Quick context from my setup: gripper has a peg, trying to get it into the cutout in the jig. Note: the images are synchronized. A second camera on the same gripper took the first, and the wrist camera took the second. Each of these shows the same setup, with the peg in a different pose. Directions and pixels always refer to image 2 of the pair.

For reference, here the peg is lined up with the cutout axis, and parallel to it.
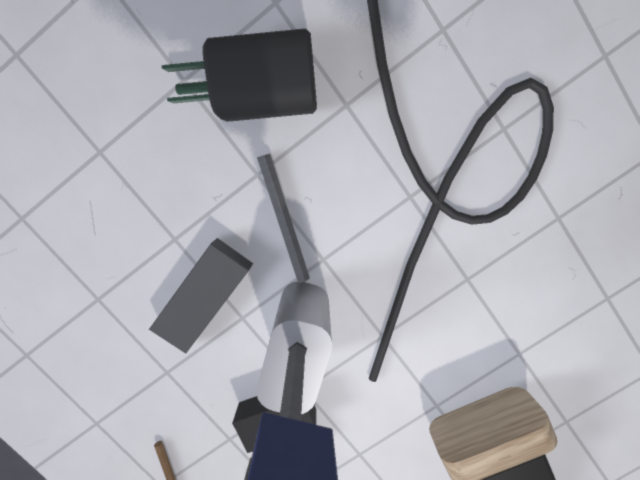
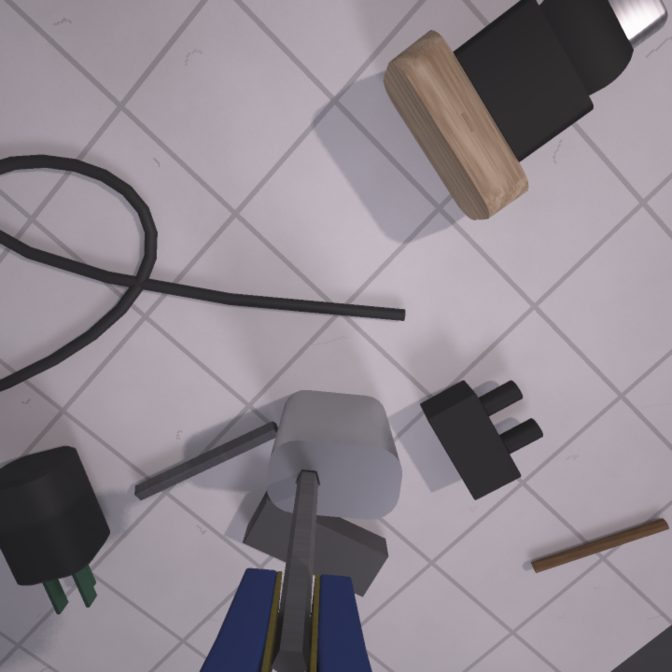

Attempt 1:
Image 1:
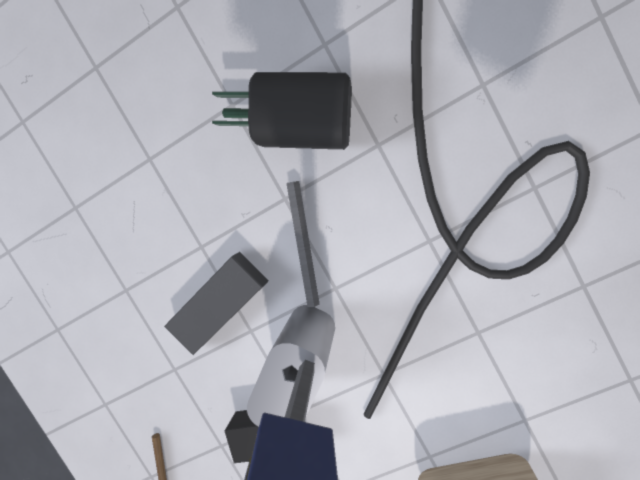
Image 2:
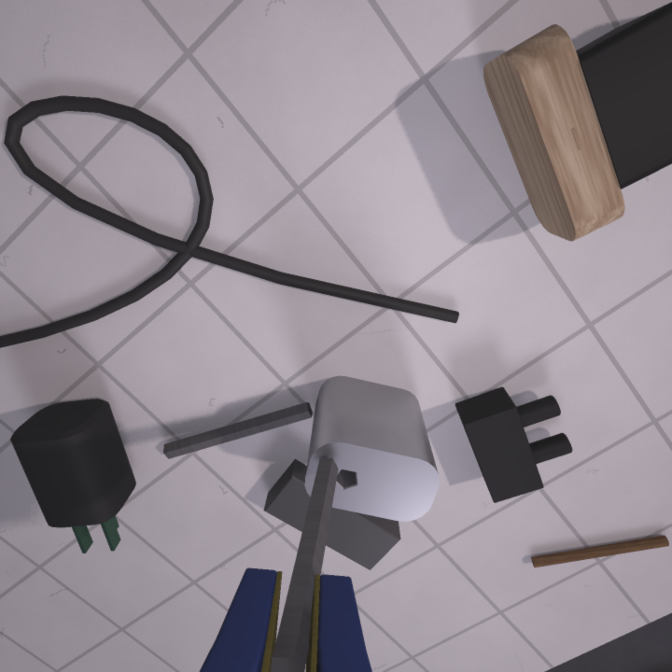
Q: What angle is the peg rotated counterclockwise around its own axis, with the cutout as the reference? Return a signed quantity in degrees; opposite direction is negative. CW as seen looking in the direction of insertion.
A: 21
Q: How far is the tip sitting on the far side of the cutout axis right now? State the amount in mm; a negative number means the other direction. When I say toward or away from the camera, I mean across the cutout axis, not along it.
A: -6
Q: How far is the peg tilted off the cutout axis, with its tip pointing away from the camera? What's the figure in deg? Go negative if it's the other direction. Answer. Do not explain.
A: 3
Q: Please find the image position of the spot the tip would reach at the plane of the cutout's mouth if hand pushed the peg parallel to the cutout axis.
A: (327, 461)

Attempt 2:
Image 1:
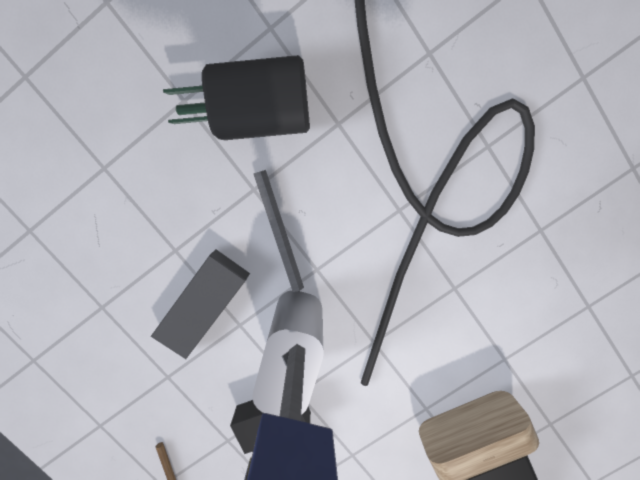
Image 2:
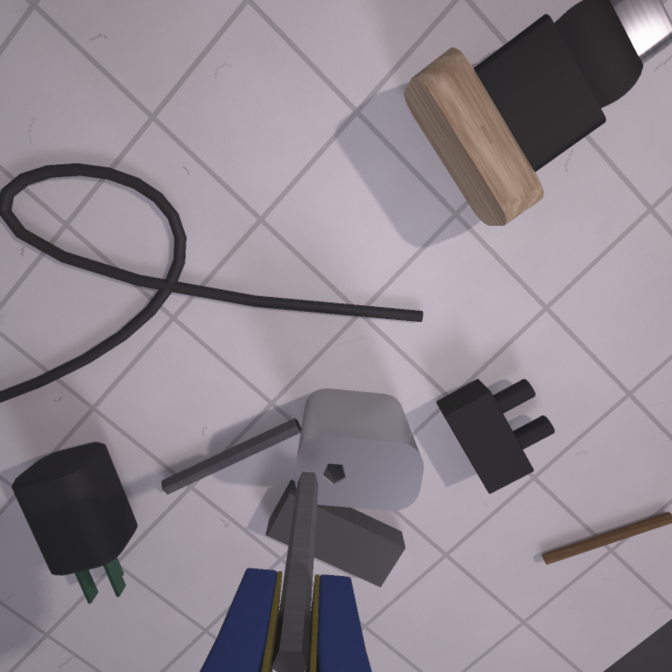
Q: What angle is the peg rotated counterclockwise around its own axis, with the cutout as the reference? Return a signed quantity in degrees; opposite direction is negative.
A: 1
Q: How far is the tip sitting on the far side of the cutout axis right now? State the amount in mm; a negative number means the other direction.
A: -2
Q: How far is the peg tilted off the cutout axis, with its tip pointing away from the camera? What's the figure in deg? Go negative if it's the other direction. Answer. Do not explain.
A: 0
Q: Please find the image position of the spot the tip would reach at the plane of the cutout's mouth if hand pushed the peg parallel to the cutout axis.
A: (309, 468)

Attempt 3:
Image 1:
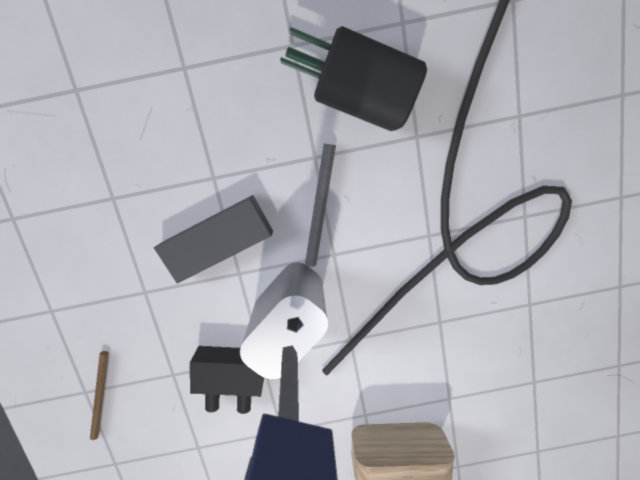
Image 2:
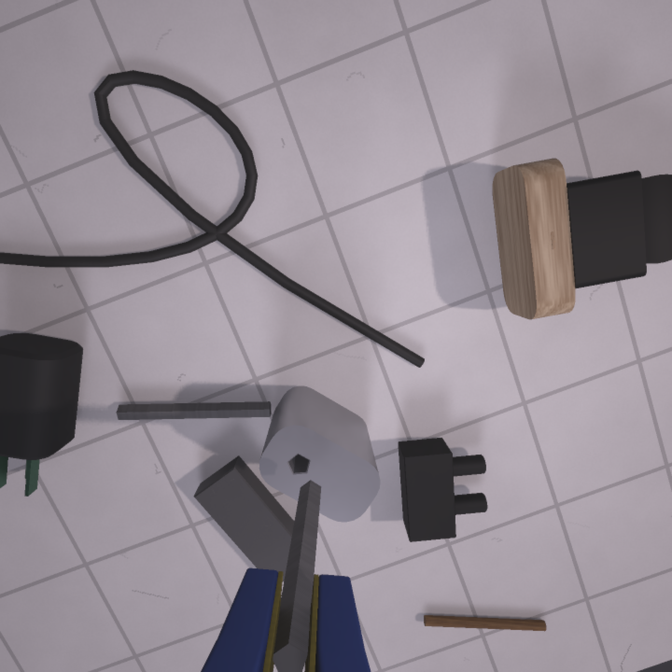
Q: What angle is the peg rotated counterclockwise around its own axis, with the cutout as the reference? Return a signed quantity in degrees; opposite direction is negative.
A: -2
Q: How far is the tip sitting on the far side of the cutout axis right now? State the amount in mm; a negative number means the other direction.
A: 1
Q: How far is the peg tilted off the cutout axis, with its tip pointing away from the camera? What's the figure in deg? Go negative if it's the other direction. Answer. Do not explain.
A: 1
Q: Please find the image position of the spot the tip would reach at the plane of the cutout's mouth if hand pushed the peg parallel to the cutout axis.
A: (312, 467)

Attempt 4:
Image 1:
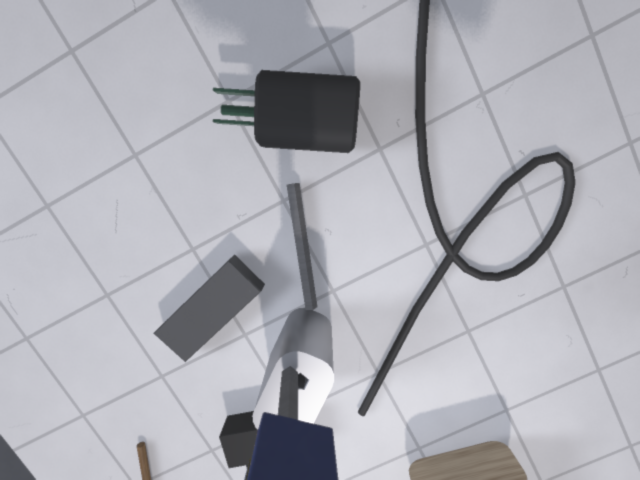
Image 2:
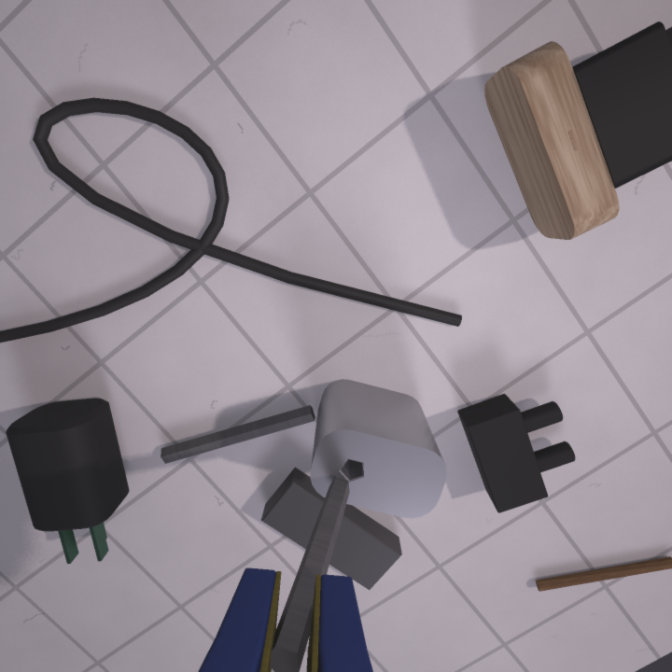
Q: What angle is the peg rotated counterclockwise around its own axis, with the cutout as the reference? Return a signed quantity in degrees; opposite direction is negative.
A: 2
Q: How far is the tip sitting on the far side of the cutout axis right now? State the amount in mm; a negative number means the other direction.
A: 5
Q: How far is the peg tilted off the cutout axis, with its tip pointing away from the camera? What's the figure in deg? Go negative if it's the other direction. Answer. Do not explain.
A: 3
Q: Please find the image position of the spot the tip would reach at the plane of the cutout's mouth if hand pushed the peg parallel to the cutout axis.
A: (340, 483)
